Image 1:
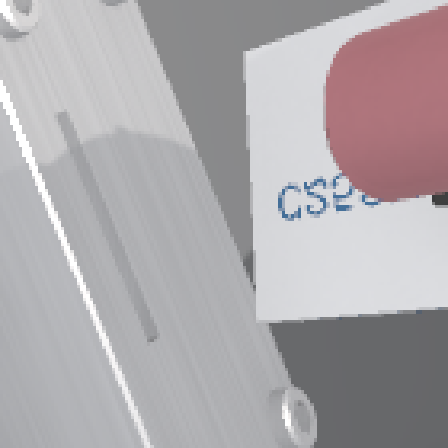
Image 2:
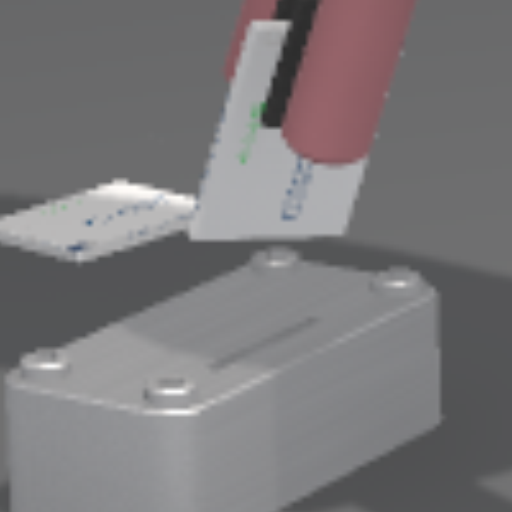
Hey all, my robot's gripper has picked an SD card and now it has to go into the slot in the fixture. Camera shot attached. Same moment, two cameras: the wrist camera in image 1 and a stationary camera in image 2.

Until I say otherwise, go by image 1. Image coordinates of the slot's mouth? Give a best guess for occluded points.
(107, 226)
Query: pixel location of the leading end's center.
(258, 187)
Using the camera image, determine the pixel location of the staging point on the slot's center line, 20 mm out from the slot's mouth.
(320, 159)
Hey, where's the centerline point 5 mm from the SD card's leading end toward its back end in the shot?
(306, 176)
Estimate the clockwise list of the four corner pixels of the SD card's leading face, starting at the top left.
(242, 52), (261, 54), (274, 322), (255, 322)
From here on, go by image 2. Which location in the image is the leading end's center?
(265, 235)
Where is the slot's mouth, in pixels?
(263, 343)
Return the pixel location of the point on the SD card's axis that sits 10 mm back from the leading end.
(285, 169)
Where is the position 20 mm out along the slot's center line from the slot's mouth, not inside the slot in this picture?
(257, 197)
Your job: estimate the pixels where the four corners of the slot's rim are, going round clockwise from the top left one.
(201, 368), (308, 317), (323, 320), (216, 371)
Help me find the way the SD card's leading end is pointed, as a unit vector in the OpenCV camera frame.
[-0.27, 0.93, 0.24]
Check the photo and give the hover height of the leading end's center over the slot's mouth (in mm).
14.7
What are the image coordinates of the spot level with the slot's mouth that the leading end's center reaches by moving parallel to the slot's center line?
(270, 343)
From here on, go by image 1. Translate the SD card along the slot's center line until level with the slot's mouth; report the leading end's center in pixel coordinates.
(107, 234)
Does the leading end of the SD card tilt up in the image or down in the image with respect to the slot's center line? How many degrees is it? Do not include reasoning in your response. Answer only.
4° up
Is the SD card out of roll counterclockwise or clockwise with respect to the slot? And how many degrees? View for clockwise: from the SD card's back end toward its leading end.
22° clockwise
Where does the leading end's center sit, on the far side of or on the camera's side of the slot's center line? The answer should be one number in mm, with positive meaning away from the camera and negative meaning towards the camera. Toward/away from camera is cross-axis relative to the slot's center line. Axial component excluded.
-0.6
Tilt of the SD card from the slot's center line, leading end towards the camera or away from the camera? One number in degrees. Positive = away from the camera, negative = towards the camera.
21
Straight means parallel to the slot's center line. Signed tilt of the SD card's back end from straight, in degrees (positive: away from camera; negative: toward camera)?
-21°
